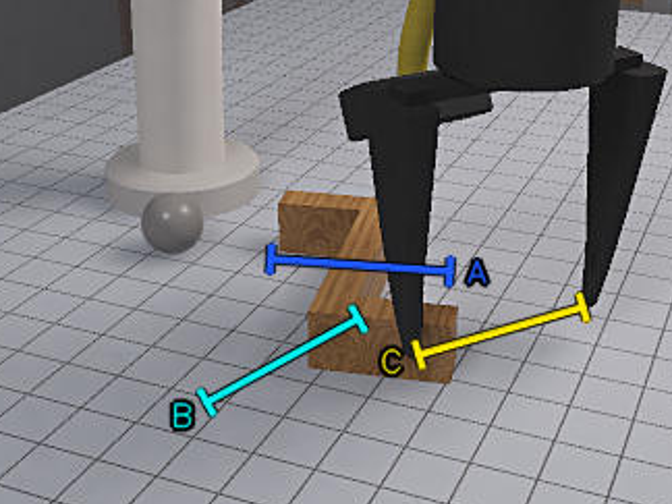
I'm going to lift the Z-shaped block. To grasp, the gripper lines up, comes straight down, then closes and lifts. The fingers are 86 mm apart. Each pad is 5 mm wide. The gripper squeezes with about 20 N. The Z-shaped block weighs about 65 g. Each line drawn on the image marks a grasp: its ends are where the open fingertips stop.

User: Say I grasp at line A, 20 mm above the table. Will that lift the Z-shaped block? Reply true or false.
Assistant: true
